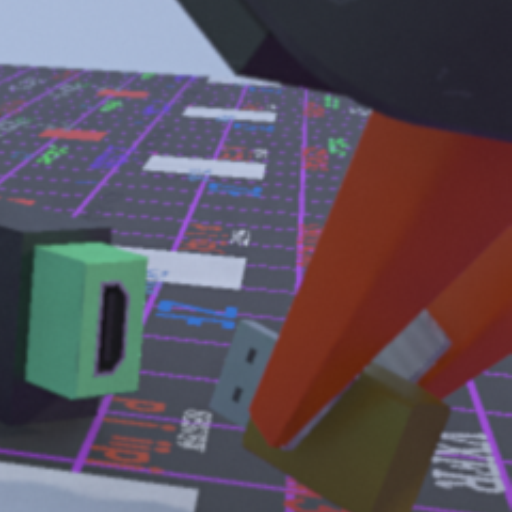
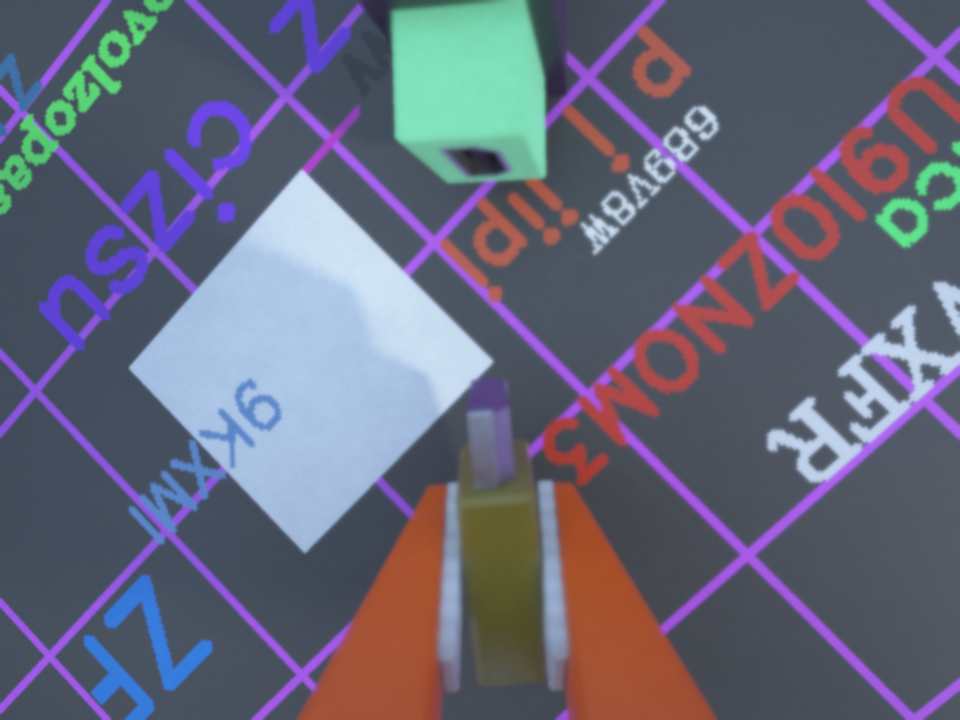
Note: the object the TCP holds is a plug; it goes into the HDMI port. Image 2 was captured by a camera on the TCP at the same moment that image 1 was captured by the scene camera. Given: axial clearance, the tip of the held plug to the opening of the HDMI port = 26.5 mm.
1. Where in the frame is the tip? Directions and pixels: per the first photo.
[233, 363]

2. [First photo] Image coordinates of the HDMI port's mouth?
[112, 328]

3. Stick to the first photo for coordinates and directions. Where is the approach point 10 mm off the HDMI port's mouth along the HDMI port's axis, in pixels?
[154, 342]

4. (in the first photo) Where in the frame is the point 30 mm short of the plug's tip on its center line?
[396, 457]

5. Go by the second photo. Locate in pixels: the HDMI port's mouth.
[480, 162]

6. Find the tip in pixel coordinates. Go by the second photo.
[488, 393]

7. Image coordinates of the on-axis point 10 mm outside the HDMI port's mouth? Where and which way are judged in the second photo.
[482, 250]

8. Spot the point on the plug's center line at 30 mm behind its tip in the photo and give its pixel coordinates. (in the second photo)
[508, 621]

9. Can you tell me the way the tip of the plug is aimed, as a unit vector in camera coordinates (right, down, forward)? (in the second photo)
[-0.08, -0.97, -0.24]

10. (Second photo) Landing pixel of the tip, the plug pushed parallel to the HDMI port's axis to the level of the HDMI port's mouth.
[483, 161]

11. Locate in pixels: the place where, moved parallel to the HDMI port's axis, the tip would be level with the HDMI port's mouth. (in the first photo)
[115, 323]

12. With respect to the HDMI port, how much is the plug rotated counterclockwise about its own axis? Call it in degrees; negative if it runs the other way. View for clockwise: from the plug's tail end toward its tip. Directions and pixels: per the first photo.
-9

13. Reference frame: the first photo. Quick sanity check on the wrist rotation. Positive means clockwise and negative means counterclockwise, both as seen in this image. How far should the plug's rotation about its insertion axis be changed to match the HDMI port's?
-9°

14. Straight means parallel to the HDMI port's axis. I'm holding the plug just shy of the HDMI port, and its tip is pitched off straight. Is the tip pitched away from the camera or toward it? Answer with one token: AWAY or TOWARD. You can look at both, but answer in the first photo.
TOWARD

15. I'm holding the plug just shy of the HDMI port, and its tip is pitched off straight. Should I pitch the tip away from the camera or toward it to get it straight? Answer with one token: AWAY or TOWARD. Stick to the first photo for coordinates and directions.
AWAY

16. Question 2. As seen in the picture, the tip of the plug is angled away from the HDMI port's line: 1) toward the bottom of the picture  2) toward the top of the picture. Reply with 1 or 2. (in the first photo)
2

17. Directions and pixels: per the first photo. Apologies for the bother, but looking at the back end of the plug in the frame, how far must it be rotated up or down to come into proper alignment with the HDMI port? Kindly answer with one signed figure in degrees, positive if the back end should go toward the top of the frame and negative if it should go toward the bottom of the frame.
+9°

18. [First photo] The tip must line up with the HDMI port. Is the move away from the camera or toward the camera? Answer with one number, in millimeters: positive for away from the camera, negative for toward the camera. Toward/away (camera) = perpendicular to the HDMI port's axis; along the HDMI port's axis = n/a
-0.3

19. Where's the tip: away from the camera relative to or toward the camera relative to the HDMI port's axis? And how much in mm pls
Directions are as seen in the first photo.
away, 0.3 mm

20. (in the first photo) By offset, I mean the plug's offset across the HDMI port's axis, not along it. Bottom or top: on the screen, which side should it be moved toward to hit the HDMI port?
bottom

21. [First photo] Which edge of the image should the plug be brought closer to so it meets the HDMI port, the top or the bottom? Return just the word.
bottom

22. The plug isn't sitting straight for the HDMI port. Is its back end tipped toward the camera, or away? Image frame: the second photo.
Away

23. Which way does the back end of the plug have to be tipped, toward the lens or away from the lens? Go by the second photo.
Toward the lens

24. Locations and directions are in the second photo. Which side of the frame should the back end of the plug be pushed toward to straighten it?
Left
